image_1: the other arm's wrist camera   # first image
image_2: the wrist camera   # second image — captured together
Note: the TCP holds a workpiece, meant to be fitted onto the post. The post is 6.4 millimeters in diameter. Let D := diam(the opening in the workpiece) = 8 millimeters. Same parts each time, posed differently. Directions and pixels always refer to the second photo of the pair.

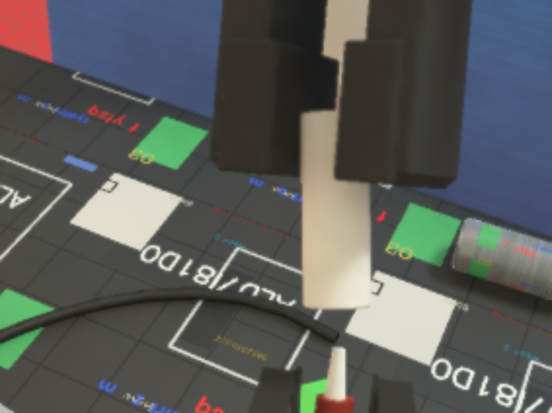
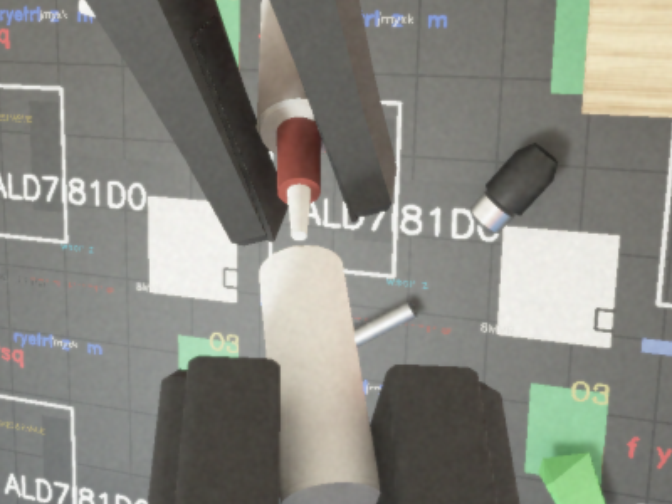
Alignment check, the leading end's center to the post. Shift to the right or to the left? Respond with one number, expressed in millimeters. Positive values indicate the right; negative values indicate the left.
-0.2

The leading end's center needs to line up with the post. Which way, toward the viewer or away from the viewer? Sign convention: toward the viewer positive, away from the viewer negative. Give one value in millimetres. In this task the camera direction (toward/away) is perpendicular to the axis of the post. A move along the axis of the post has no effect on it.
-1.8
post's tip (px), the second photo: (299, 236)
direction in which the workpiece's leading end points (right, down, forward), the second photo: [-0.09, -0.74, 0.67]

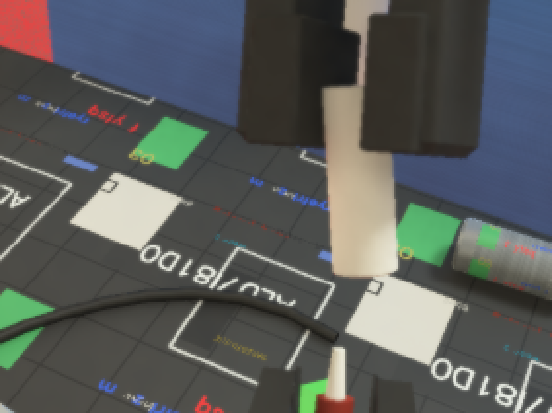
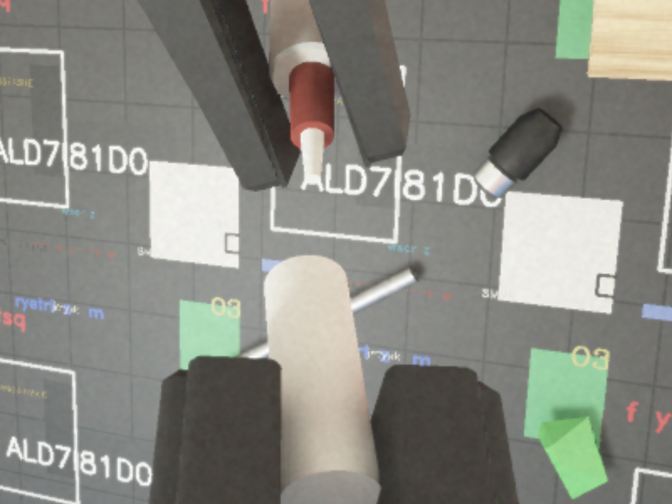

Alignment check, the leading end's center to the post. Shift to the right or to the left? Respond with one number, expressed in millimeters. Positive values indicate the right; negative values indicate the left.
1.0

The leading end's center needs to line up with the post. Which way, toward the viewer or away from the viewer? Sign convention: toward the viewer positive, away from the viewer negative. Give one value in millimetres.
5.8
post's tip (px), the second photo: (313, 179)
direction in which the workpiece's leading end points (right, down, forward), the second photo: [-0.06, -0.65, 0.76]

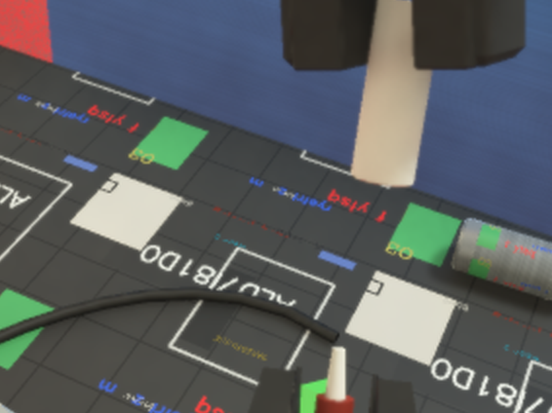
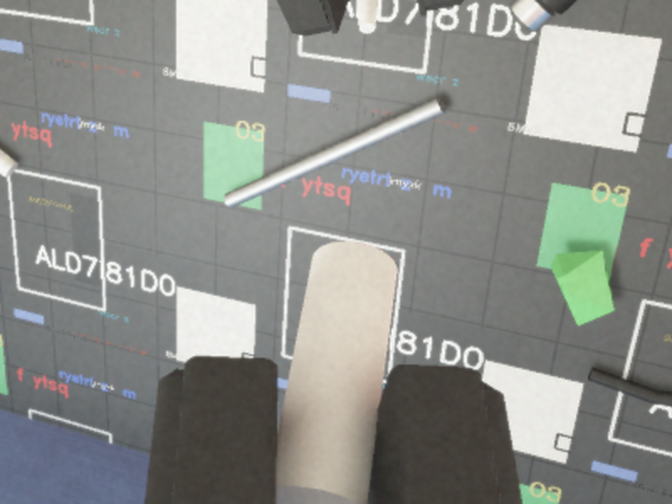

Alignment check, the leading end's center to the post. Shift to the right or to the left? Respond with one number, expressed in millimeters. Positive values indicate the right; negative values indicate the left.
1.1

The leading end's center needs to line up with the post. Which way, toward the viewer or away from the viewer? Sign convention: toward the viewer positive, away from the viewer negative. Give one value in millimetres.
11.7
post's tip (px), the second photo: (367, 28)
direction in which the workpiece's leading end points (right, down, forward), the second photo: [0.19, -0.78, 0.59]

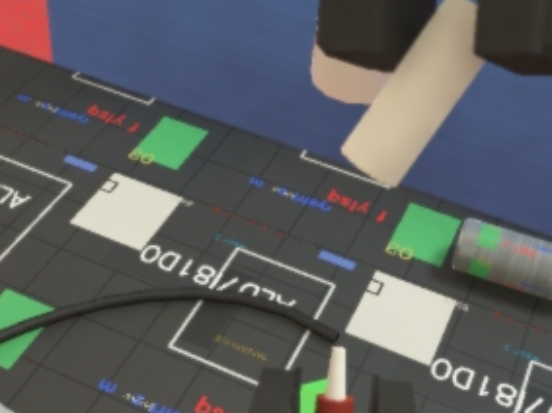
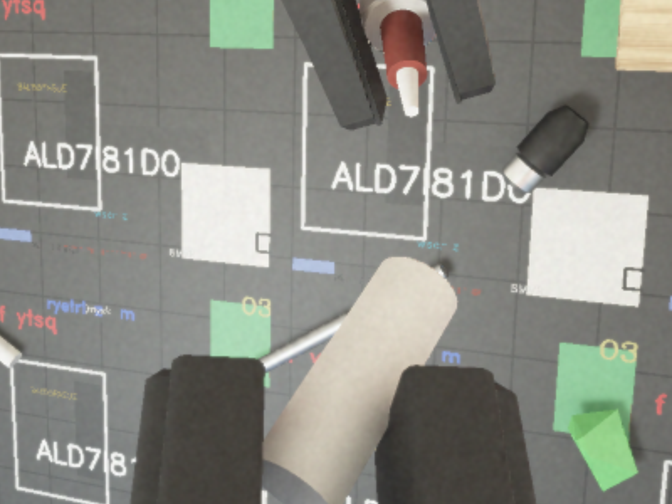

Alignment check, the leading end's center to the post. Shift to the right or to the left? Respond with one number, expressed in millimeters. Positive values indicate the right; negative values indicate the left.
1.7

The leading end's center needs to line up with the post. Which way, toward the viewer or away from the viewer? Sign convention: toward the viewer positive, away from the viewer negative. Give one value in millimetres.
1.8
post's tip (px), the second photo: (411, 111)
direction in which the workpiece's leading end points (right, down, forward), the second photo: [0.53, -0.65, 0.54]

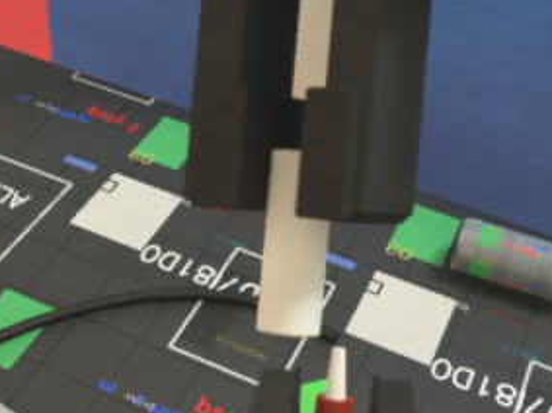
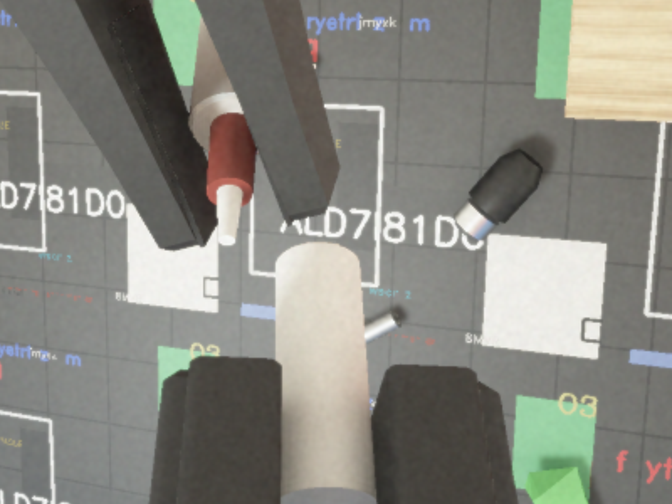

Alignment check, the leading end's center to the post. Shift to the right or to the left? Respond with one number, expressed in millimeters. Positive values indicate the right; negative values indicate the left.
-10.8

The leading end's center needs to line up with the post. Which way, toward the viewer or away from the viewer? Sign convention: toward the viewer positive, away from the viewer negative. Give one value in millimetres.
3.9
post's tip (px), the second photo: (226, 240)
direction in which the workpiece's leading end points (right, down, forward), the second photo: [0.00, -0.77, 0.64]
